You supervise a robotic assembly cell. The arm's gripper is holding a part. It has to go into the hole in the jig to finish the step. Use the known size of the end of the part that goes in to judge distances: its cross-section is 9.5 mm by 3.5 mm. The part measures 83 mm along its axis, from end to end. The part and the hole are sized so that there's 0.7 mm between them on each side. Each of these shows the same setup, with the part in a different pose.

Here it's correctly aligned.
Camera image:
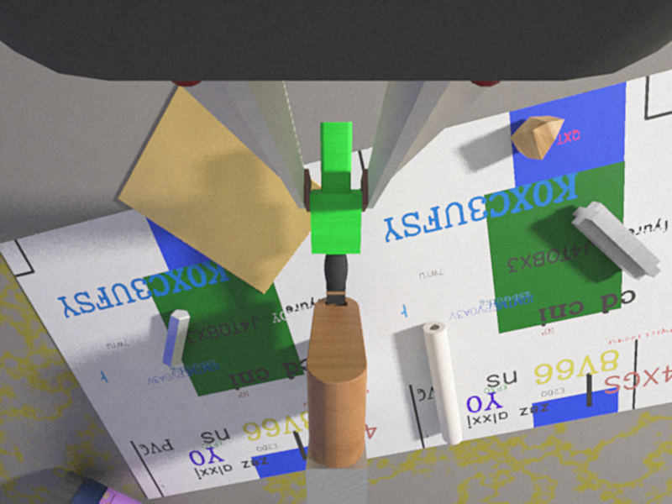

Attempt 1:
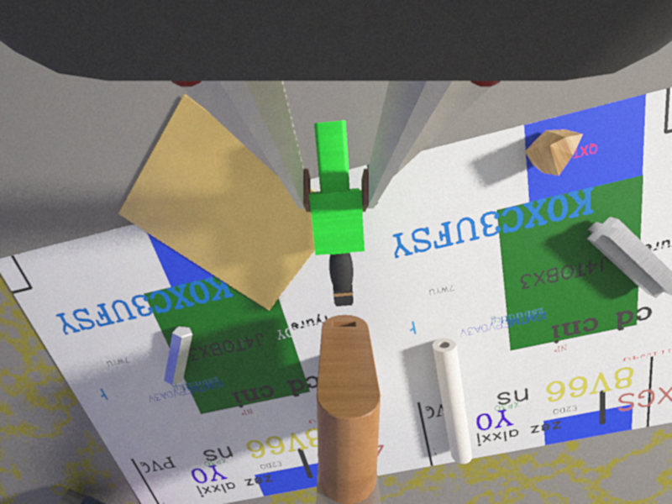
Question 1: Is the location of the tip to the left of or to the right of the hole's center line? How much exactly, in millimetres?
0 mm

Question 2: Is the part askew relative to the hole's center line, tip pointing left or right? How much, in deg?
5° right

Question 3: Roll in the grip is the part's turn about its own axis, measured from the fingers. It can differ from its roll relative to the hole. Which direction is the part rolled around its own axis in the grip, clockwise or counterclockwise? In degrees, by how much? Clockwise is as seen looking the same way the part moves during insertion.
1° counterclockwise

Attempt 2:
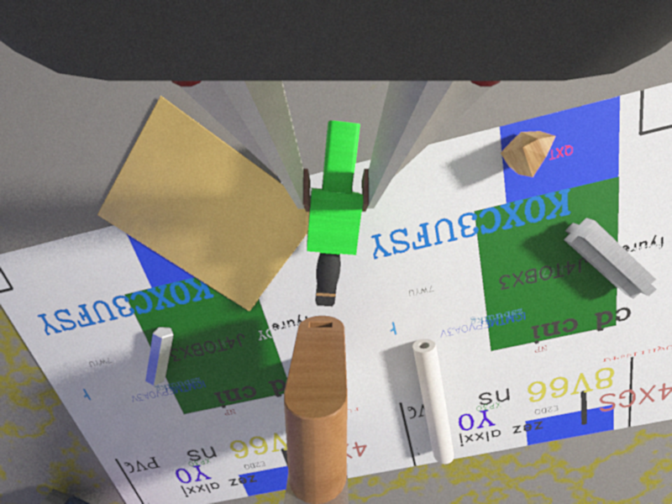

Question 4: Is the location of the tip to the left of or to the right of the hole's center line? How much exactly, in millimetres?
2 mm right

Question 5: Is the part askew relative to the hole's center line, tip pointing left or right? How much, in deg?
6° left

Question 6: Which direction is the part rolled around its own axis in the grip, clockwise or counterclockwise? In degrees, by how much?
5° counterclockwise

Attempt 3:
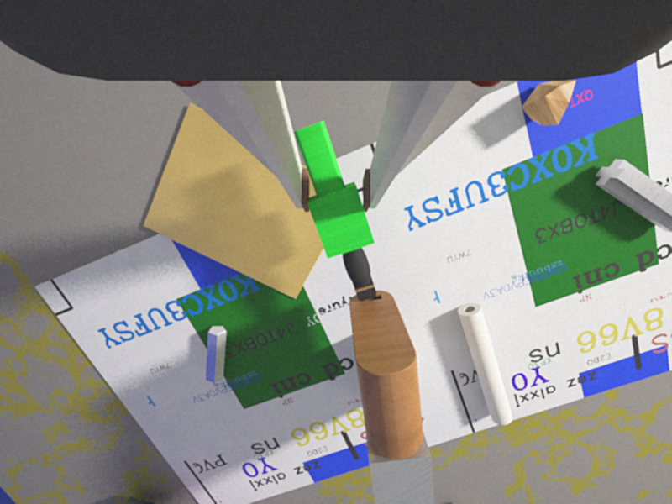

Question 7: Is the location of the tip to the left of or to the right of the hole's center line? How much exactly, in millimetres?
1 mm left

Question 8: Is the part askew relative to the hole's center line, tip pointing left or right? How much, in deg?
11° right

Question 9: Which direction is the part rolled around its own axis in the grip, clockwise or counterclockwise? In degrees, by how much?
0°

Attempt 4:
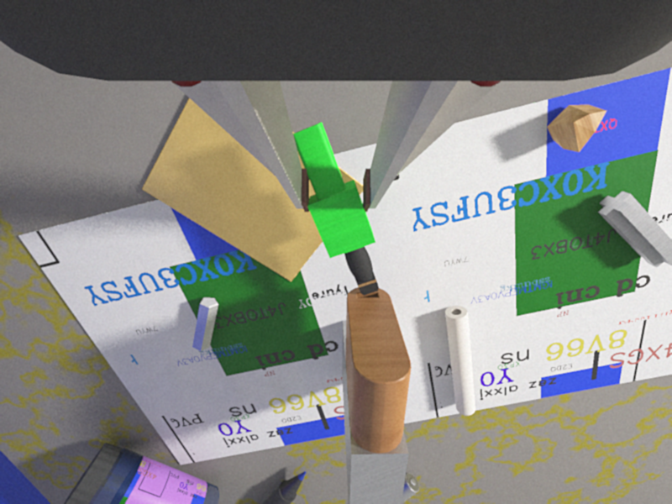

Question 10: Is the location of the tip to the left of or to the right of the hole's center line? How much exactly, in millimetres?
1 mm right

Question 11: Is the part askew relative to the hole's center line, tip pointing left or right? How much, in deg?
21° right

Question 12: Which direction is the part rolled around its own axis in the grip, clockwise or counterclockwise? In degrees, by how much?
0°

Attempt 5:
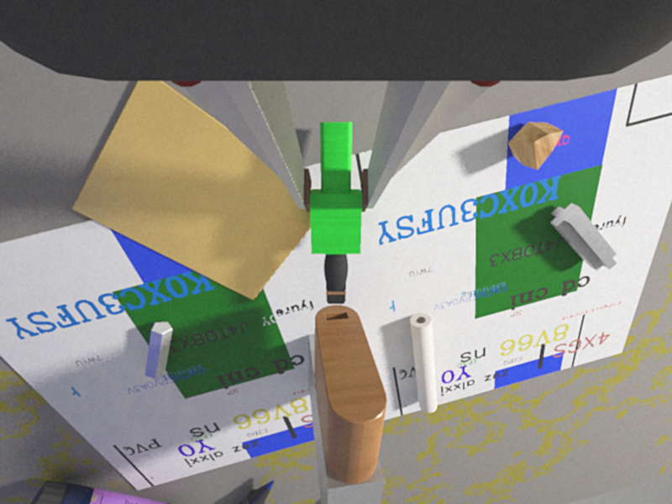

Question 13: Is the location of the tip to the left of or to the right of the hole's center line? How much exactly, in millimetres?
1 mm left

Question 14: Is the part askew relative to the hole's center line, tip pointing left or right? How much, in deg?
2° right

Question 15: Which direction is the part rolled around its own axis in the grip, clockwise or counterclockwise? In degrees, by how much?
0°

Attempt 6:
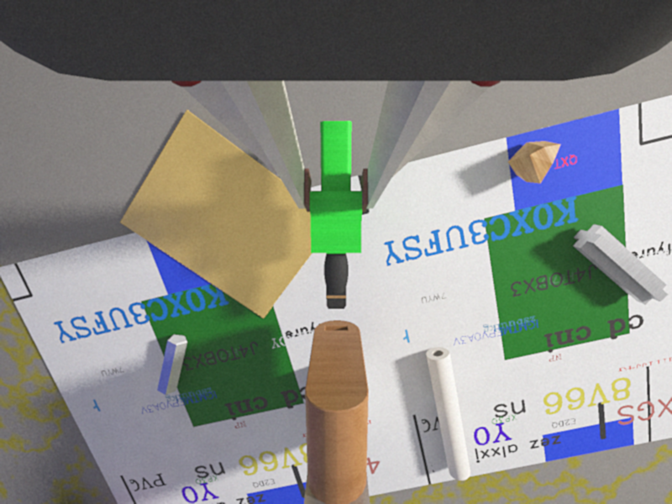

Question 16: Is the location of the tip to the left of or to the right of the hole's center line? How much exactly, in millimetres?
0 mm

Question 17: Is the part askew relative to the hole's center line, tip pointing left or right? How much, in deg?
0°

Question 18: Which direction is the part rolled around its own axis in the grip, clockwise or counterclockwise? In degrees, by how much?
0°

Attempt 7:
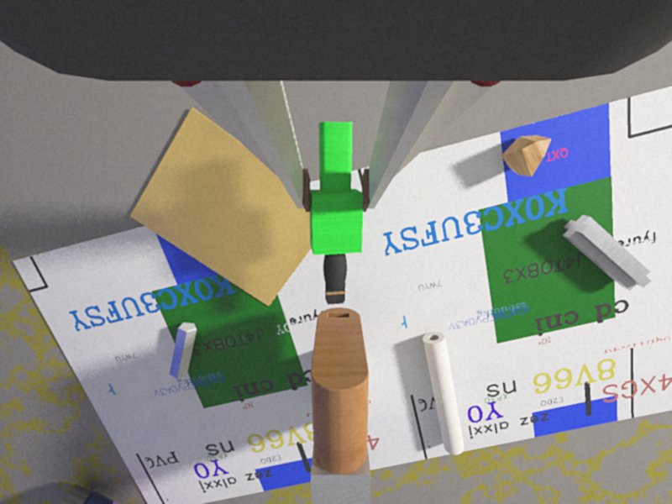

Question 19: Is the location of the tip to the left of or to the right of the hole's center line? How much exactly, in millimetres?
1 mm left

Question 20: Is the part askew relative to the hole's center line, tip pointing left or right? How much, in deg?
1° left

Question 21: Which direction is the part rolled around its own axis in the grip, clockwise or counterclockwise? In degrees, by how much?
9° counterclockwise
